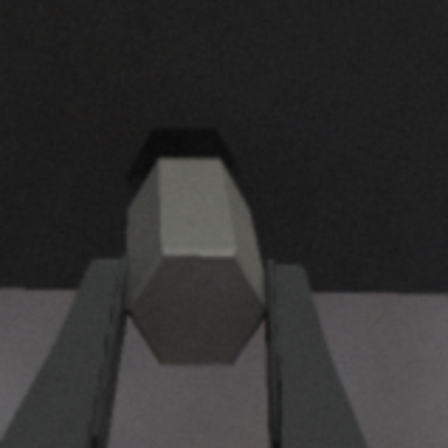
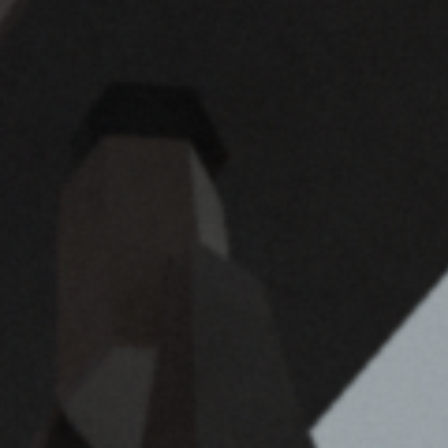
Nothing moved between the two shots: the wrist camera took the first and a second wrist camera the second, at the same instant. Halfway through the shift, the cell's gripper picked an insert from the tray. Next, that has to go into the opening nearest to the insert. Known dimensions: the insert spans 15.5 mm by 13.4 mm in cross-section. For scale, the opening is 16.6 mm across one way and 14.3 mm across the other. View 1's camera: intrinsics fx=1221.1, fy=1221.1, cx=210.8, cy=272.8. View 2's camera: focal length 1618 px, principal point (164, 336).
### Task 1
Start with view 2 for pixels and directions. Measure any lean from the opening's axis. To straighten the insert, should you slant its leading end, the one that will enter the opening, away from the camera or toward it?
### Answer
away
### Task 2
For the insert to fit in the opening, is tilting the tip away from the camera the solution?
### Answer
Yes
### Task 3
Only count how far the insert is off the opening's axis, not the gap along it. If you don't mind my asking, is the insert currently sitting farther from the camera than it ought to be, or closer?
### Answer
farther
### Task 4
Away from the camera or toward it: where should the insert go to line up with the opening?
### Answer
Toward it
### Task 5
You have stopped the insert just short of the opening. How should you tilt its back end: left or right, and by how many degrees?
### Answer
Left, 4°
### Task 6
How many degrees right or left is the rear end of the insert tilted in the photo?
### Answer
4° right.
